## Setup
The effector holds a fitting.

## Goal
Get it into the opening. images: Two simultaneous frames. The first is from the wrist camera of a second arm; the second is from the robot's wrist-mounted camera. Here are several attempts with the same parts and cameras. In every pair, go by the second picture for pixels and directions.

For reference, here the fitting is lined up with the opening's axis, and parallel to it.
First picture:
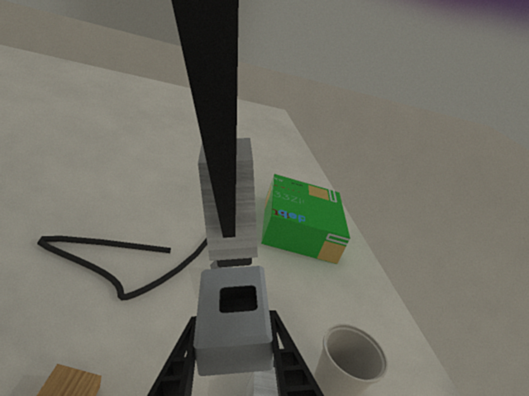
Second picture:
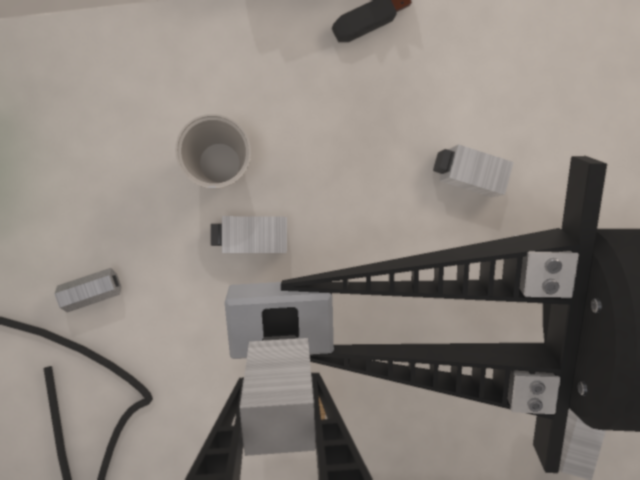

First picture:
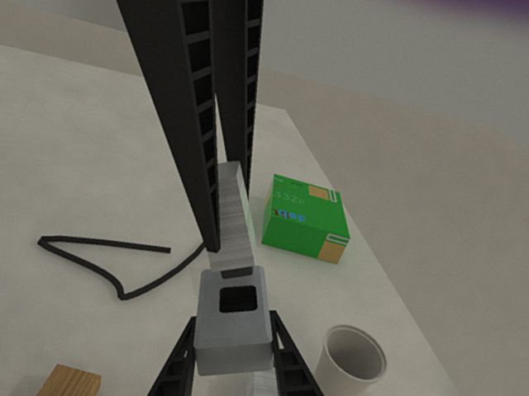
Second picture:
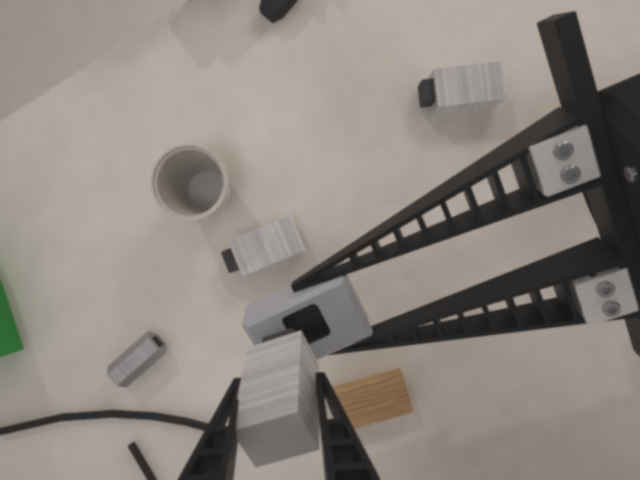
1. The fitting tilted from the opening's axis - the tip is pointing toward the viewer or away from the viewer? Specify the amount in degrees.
10 deg toward

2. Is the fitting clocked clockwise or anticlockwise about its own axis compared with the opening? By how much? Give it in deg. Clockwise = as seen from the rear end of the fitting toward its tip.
3 deg clockwise

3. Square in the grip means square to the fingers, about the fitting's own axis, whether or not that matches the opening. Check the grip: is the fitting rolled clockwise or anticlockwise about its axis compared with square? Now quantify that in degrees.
21 deg anticlockwise

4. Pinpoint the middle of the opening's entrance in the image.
(306, 326)

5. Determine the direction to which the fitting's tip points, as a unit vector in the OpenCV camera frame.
[-0.01, -0.46, 0.89]

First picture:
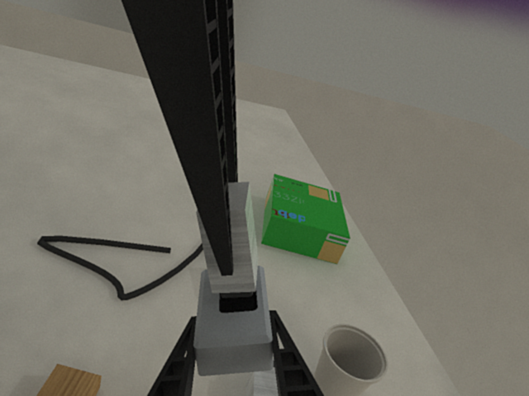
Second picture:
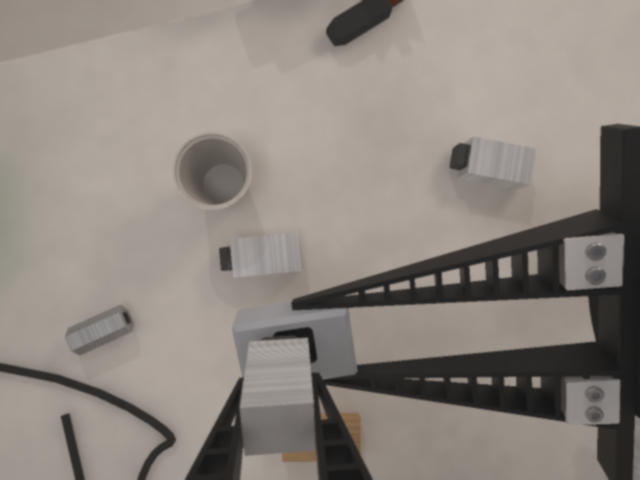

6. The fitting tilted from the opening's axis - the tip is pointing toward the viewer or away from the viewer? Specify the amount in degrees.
3 deg toward

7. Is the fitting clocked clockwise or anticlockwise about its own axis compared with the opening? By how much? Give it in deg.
6 deg clockwise

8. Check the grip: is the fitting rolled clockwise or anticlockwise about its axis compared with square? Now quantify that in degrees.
0 deg

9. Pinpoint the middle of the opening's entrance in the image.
(295, 347)

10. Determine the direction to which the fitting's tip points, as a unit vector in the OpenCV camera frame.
[-0.07, -0.31, 0.95]

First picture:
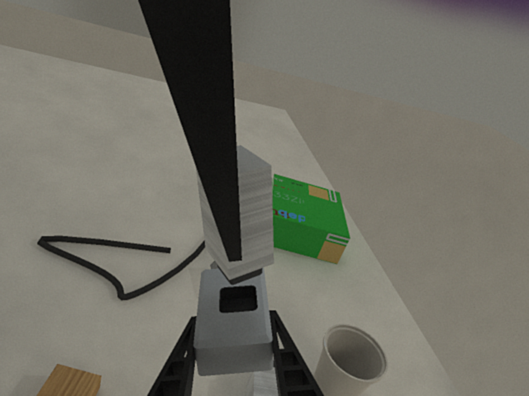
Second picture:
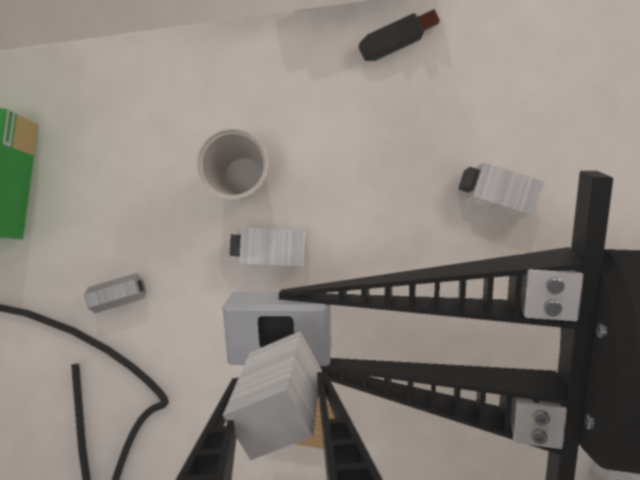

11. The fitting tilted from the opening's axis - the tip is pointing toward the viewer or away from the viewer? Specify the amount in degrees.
0 deg

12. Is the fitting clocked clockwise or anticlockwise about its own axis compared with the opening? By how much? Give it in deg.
25 deg anticlockwise

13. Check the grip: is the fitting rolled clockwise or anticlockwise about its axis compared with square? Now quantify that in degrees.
24 deg anticlockwise

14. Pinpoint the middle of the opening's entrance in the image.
(276, 332)

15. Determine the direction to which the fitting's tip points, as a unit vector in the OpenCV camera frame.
[0.07, -0.26, 0.96]

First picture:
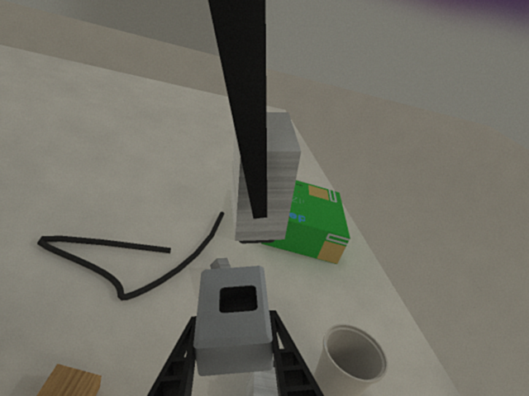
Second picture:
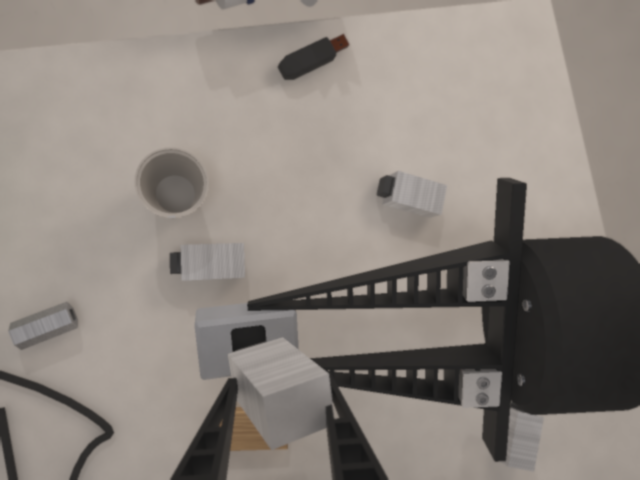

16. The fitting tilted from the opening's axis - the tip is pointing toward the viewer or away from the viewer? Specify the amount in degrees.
5 deg away

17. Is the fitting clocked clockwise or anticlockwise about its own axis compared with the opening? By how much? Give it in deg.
3 deg anticlockwise

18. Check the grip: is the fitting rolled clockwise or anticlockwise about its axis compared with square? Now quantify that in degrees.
5 deg anticlockwise

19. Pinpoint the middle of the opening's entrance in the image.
(249, 342)

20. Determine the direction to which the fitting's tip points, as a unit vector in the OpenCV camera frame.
[-0.44, -0.12, 0.89]

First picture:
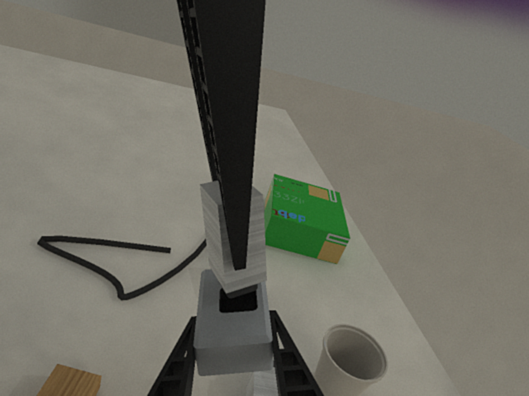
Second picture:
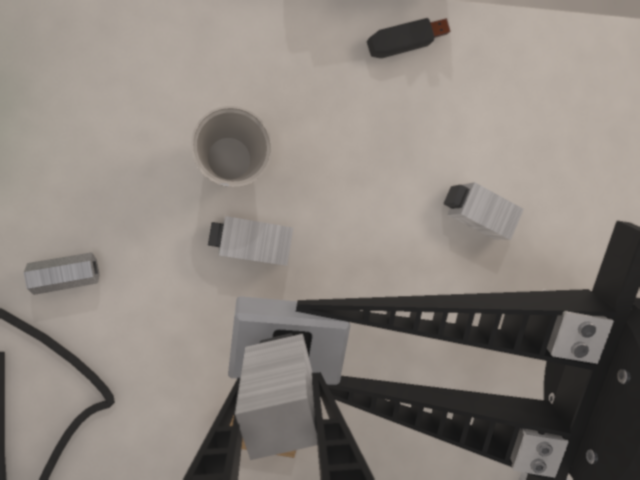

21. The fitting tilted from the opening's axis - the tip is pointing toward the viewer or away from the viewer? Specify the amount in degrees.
0 deg

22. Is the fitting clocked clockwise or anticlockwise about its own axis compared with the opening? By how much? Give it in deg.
21 deg anticlockwise

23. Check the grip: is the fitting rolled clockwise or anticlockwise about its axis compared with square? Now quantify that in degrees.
10 deg anticlockwise

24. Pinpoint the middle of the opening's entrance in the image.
(290, 348)

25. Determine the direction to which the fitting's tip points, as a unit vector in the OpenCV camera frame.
[-0.07, -0.31, 0.95]
